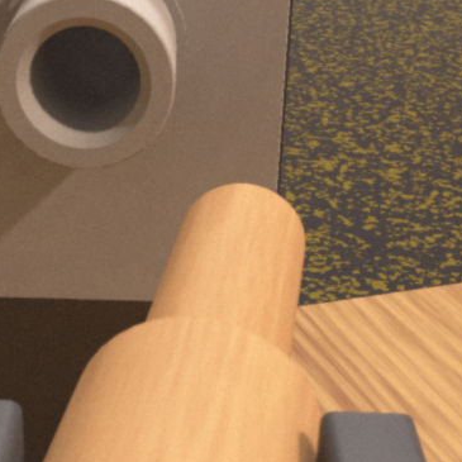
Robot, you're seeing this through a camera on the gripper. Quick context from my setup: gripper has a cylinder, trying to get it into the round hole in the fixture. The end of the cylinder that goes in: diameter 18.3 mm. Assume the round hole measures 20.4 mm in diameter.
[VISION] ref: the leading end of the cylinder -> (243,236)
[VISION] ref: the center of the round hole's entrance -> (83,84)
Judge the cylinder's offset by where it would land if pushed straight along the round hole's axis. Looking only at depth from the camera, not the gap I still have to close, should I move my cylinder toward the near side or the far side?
Toward the near side.
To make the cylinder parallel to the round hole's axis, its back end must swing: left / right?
right
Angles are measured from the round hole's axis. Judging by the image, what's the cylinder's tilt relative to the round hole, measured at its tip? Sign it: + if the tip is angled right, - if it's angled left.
8°
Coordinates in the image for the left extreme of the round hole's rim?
(27,80)
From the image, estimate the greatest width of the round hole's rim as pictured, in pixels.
114
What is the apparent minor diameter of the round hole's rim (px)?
108
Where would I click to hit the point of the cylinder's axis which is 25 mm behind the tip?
(223,314)
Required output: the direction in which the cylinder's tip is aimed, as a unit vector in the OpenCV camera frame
[0.20, -0.43, 0.88]
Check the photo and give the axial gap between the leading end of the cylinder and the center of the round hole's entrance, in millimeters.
43.6
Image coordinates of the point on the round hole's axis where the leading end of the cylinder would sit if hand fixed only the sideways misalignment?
(59,174)
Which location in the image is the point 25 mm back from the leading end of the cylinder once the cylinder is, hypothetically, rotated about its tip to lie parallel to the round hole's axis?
(252,317)
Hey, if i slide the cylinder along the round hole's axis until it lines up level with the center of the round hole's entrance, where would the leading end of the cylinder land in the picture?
(233,136)
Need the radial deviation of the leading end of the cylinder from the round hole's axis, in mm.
28.7
